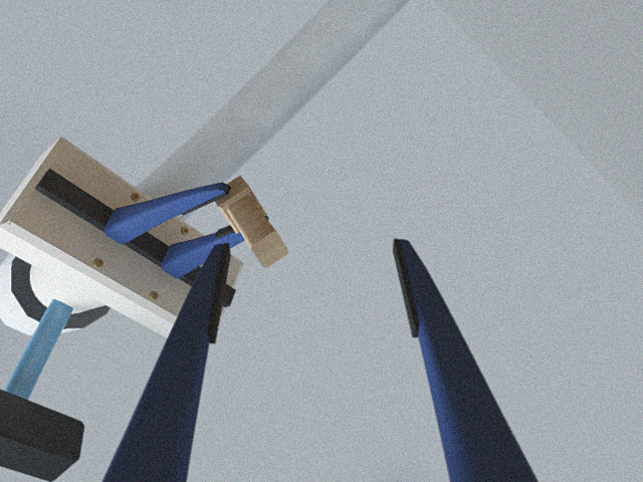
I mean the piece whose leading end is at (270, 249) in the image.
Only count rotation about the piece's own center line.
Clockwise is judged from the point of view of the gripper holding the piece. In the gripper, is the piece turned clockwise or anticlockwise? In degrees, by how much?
Anticlockwise, 18°

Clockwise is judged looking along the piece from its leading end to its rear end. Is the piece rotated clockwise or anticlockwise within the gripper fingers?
Clockwise

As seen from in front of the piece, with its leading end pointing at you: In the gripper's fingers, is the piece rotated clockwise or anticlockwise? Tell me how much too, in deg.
Clockwise, 18°
